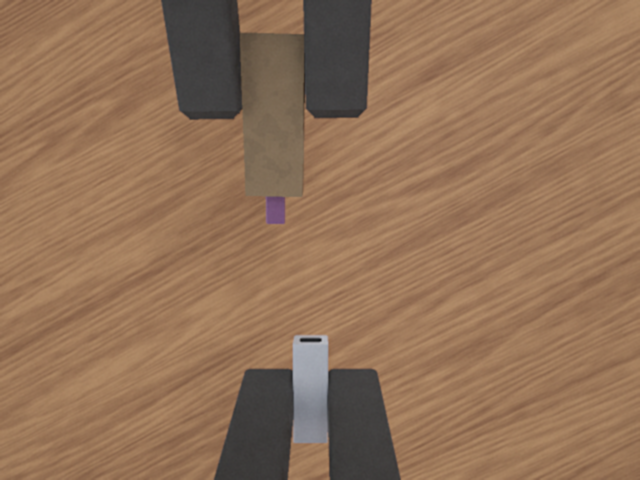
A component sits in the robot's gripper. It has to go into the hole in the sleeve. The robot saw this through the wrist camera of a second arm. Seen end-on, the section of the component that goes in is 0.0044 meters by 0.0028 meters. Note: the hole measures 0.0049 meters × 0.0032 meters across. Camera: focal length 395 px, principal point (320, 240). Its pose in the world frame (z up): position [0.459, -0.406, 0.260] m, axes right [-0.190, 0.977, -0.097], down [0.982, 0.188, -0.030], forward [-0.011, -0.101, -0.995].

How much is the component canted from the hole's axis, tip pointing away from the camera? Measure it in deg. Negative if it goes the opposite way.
14
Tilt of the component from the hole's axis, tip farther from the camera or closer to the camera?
Farther
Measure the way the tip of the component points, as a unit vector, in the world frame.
[0.93, 0.12, -0.34]
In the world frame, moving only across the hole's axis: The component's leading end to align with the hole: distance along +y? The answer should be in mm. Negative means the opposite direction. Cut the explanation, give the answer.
8.0
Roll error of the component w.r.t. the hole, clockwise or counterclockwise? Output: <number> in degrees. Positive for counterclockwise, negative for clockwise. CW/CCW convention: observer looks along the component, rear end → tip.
0
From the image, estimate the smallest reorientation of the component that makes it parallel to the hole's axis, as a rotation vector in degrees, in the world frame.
[3, -14, 3]
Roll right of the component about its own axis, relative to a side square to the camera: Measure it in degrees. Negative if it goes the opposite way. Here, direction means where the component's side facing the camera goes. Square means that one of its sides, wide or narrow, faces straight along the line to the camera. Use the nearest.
-6
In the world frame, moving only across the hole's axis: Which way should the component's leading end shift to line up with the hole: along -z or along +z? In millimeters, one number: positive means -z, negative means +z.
0.8
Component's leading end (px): (275, 222)
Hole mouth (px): (310, 339)
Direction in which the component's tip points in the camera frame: [-0.03, 0.95, 0.32]
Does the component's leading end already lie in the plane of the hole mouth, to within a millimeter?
No
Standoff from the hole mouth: 28.4 mm
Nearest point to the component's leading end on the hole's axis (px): (310, 222)
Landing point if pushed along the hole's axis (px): (276, 339)
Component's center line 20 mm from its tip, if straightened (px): (275, 136)
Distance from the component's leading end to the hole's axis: 8.2 mm
